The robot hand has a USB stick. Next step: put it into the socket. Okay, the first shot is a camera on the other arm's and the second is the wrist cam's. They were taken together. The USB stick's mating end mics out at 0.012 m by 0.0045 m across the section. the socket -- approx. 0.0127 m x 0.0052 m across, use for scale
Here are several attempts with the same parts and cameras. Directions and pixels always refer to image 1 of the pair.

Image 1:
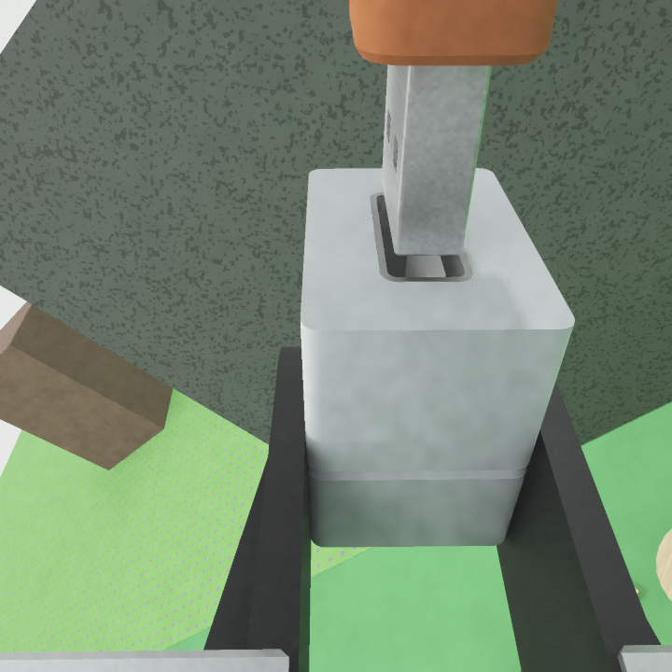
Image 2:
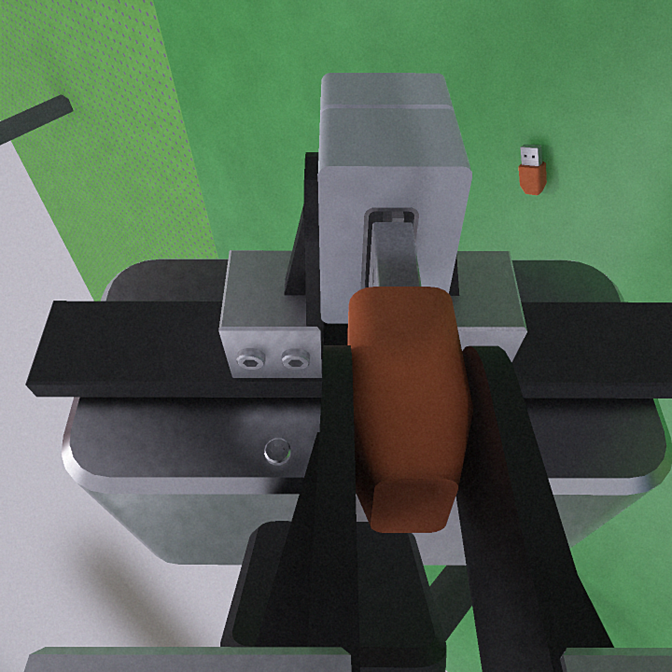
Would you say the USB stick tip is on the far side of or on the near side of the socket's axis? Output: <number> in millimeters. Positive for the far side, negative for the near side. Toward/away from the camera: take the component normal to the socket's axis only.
0.0
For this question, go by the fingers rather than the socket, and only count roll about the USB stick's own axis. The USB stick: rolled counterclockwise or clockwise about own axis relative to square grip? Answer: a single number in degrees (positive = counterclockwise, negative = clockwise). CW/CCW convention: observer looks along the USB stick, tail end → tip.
0
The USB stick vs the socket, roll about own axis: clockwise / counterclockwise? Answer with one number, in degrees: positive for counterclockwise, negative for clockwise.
0
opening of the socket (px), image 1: [415, 231]

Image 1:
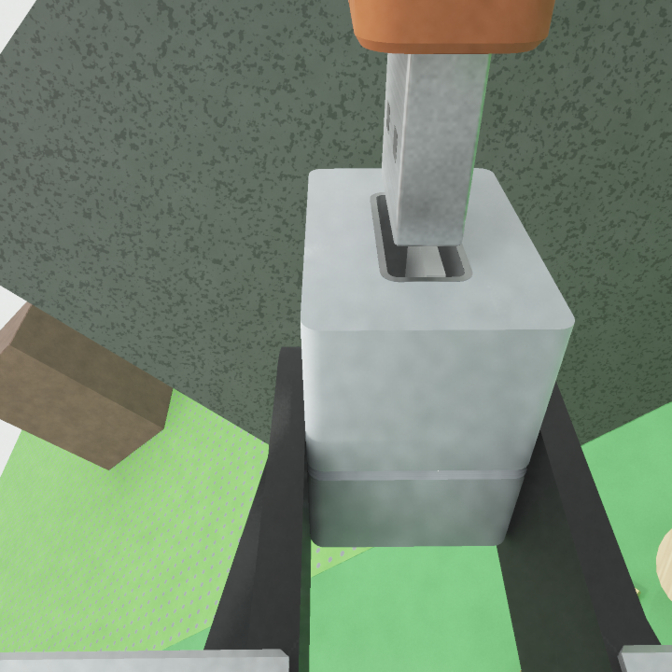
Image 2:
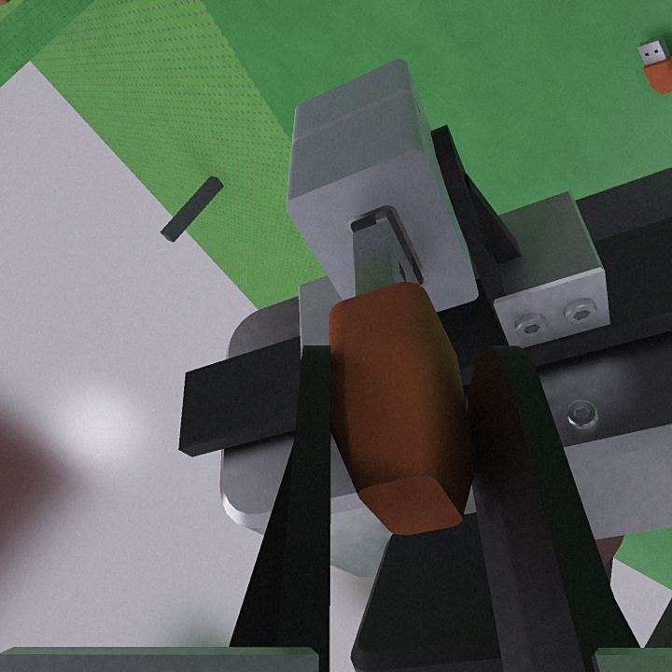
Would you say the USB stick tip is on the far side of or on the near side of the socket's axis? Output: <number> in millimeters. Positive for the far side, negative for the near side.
0.4
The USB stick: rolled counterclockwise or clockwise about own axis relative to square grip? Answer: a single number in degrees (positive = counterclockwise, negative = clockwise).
25
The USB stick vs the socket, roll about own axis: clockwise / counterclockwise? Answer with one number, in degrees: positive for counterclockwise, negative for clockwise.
0
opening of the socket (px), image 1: [415, 231]

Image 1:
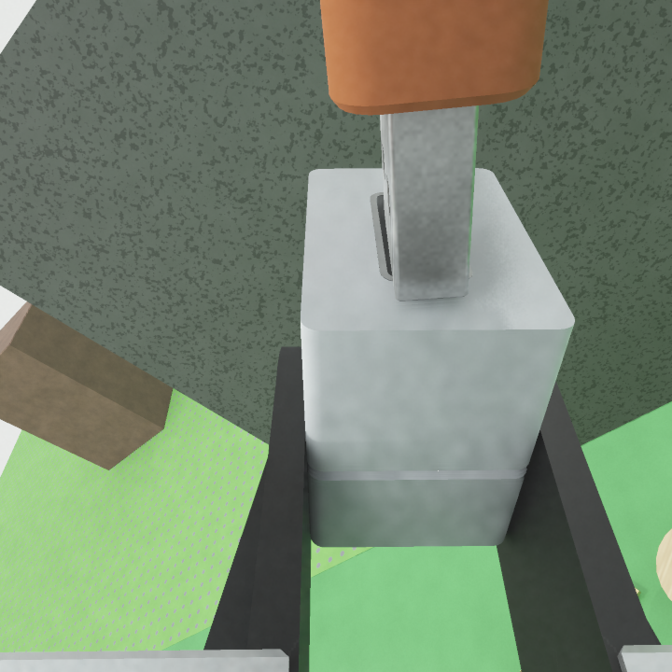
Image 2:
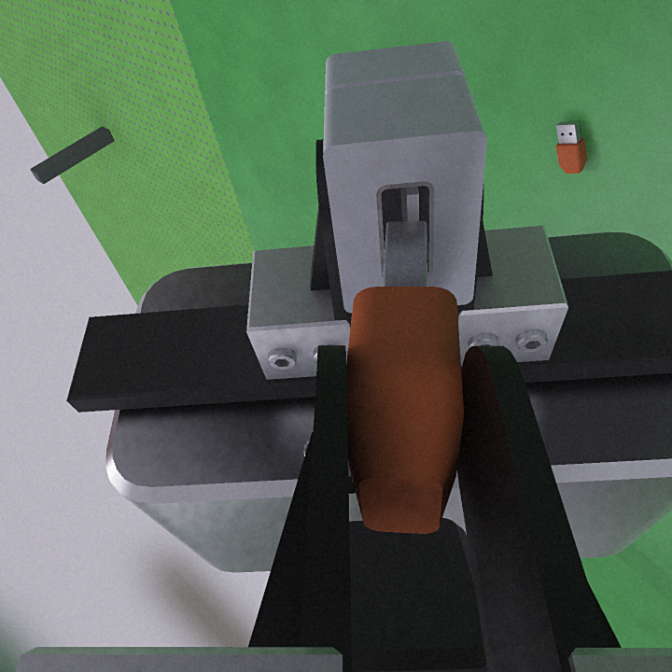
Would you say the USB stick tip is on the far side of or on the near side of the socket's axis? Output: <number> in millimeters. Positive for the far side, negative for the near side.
-3.6
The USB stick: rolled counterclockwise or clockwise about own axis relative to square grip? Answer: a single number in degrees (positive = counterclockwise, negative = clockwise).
5
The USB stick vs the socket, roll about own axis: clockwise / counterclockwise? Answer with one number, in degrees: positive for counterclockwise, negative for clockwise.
-1
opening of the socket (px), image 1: [415, 231]

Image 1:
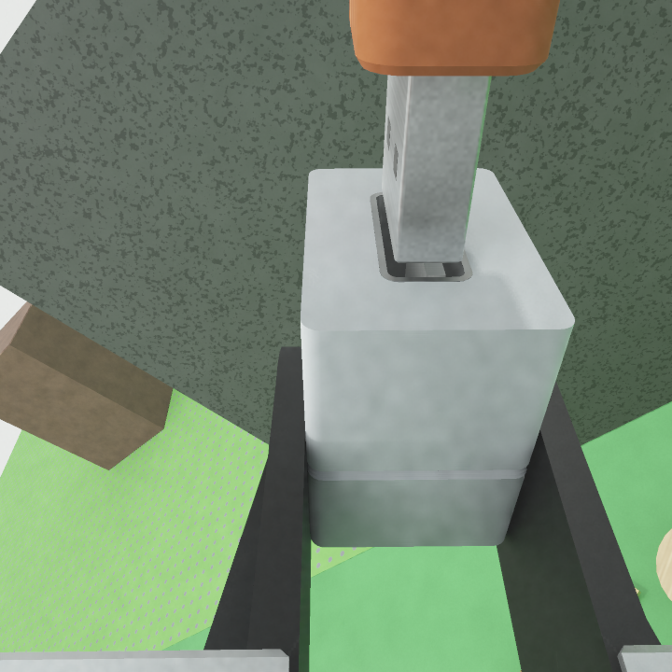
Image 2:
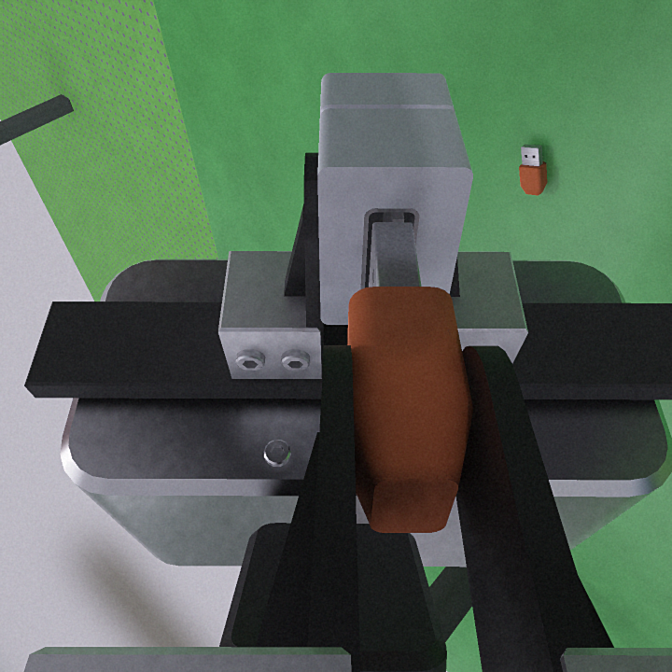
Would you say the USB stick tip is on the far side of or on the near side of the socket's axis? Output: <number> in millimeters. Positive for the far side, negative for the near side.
-0.2
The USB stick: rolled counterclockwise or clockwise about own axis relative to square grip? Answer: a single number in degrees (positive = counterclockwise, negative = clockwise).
0
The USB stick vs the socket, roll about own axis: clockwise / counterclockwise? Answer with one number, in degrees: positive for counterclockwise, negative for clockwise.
0
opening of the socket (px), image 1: [415, 231]

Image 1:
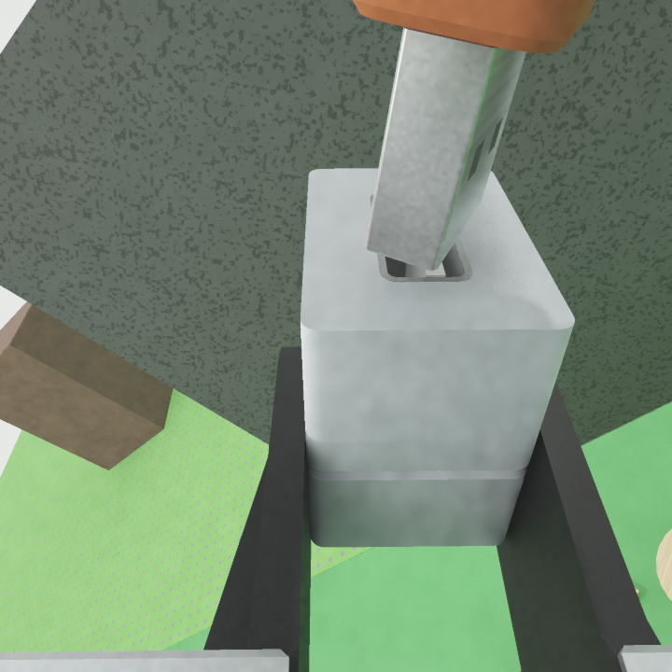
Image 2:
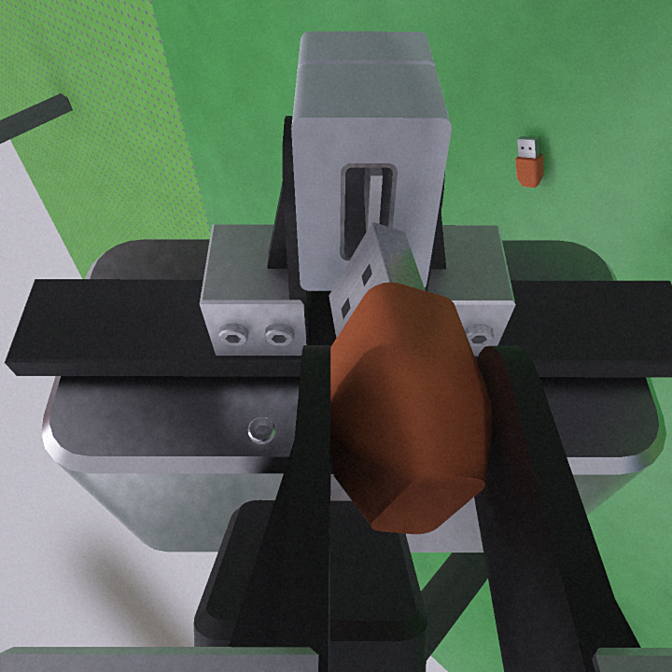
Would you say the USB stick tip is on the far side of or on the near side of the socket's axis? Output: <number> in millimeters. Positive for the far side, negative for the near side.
-4.8
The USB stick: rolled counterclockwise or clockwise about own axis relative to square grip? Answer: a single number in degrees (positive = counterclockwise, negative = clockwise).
-25
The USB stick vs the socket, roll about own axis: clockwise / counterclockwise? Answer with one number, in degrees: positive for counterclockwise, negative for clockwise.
-25
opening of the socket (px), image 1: [415, 231]

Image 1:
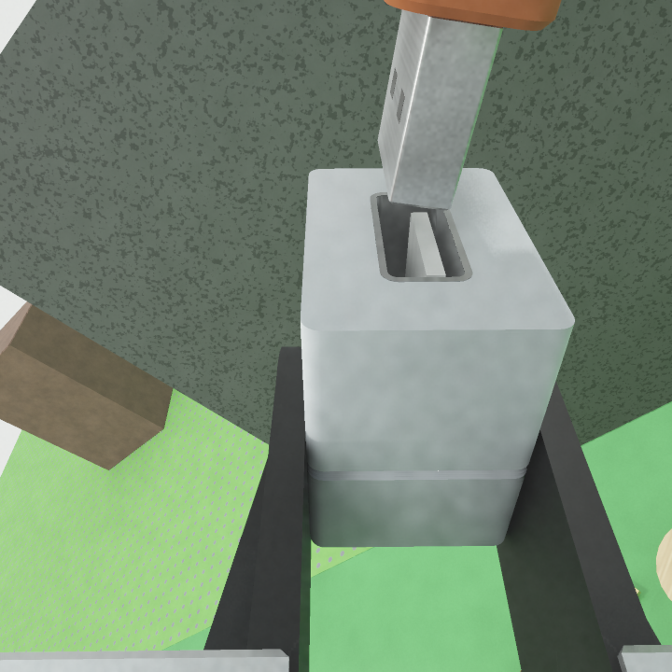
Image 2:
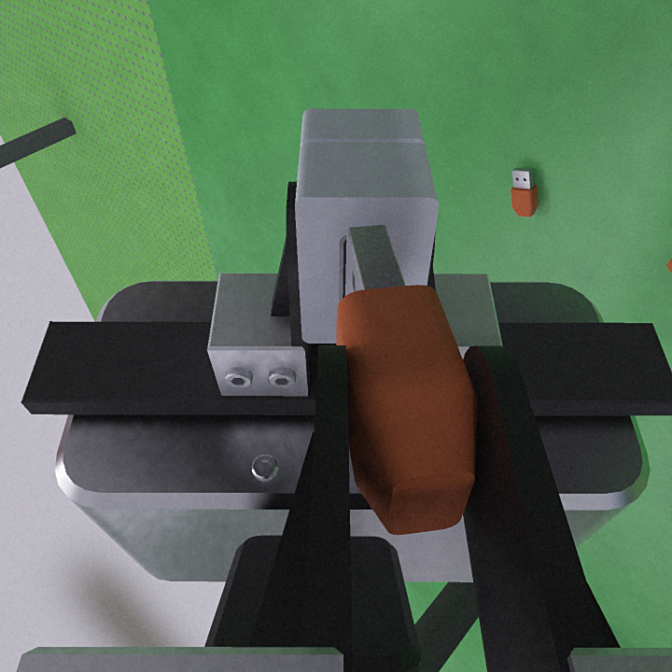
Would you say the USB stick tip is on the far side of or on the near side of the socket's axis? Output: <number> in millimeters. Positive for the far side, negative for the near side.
4.2
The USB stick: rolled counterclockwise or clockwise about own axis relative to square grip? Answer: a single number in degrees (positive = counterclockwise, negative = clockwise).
0
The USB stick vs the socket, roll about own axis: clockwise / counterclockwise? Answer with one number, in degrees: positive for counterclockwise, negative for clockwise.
0
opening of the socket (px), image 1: [415, 231]
